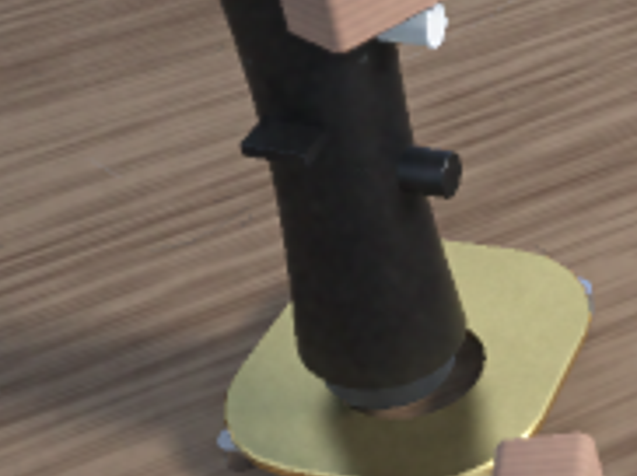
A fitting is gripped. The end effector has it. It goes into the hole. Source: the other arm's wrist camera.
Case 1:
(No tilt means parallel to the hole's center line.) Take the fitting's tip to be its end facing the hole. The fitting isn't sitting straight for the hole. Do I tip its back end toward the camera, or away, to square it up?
Away
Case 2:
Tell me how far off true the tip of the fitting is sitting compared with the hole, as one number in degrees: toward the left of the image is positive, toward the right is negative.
2°
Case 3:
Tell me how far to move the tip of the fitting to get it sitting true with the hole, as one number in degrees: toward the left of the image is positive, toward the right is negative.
-2°
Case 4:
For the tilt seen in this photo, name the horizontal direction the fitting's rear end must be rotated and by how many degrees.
Left, 2°
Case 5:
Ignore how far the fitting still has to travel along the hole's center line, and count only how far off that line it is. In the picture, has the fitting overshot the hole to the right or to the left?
It has overshot to the left.
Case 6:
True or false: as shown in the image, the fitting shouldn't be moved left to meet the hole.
True
